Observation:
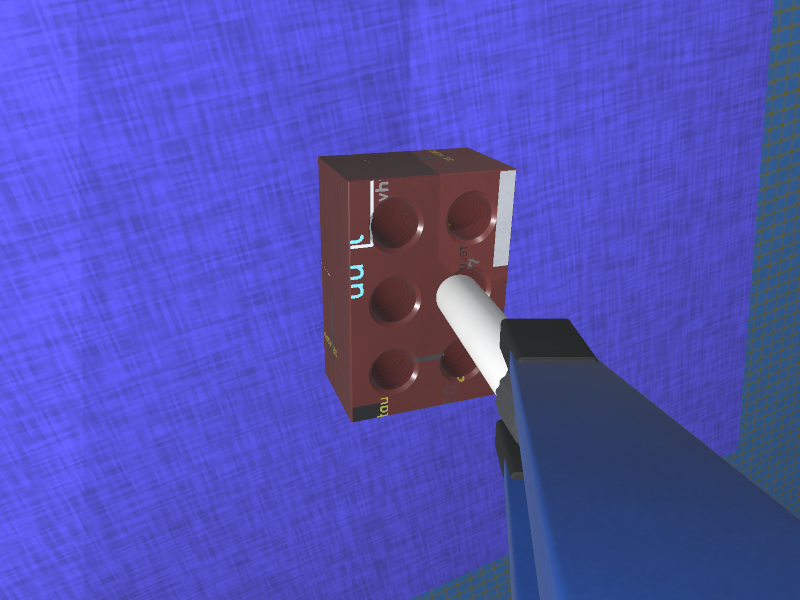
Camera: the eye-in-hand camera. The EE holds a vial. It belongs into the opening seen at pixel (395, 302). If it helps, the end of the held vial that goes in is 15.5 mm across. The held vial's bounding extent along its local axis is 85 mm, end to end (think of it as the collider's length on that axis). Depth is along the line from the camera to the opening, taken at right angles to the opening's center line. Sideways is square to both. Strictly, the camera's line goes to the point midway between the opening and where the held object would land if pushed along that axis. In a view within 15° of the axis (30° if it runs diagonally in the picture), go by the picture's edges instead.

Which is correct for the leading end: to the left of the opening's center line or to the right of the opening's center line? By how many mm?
right, 17.0 mm

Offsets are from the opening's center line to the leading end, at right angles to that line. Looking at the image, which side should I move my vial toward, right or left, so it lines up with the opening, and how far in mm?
Left, 17.0 mm

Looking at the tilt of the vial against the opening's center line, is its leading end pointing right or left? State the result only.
right

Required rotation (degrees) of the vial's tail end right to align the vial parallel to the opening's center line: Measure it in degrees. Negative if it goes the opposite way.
5

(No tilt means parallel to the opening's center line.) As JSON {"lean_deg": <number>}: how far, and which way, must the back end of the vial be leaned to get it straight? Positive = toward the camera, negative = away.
{"lean_deg": -10}

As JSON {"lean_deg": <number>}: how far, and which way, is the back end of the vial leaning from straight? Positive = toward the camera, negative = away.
{"lean_deg": 10}
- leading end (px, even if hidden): (457, 295)
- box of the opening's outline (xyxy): [372, 279, 417, 324]
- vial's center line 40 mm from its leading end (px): (493, 341)

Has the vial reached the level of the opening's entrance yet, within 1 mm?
no
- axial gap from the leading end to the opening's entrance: 10.5 mm
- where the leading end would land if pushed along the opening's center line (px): (445, 283)
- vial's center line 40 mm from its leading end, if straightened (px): (515, 347)
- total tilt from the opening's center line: 11°
